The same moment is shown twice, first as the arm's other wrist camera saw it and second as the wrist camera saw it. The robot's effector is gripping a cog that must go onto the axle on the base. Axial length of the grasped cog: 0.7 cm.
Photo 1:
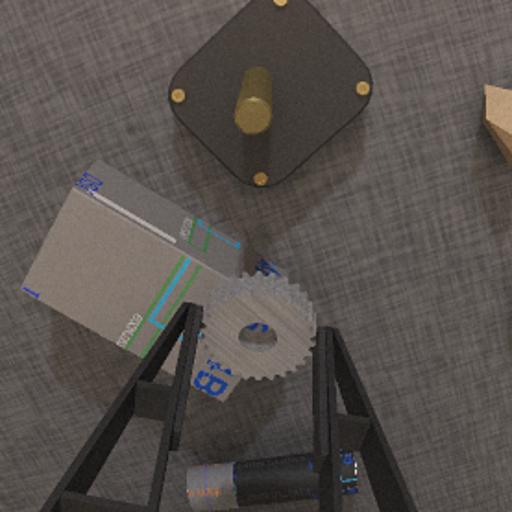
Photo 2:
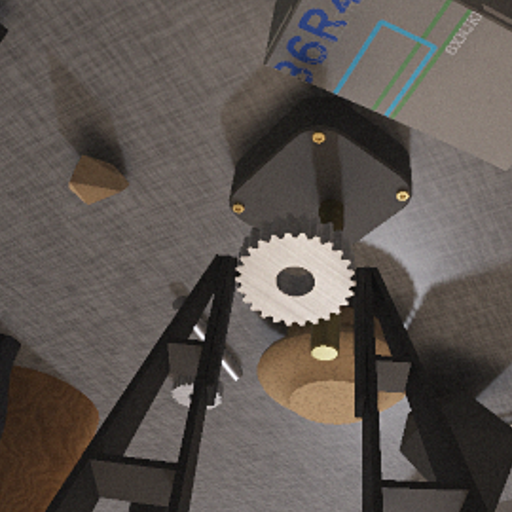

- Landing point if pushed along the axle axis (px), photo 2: (298, 244)
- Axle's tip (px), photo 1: (253, 117)
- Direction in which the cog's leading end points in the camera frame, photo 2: [0.04, -0.58, 0.81]
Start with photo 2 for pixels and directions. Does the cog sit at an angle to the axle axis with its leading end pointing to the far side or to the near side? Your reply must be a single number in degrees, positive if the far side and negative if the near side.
+11.3
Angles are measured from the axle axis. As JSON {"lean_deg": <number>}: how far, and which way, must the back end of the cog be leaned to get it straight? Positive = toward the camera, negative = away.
{"lean_deg": -11.3}
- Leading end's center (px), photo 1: (259, 317)
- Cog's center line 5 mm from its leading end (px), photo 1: (258, 331)
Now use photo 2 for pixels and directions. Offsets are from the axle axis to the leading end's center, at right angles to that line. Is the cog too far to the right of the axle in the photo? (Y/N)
N
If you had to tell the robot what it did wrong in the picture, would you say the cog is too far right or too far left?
I'd say it's too far left.
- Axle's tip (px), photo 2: (324, 353)
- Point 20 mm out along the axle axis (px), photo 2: (320, 417)
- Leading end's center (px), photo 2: (297, 260)
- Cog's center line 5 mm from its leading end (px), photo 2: (295, 275)
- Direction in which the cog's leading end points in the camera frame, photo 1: [0.04, -0.58, 0.81]
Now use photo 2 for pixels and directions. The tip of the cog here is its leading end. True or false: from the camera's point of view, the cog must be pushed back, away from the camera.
True
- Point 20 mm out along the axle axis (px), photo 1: (250, 137)
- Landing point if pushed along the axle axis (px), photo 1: (259, 307)
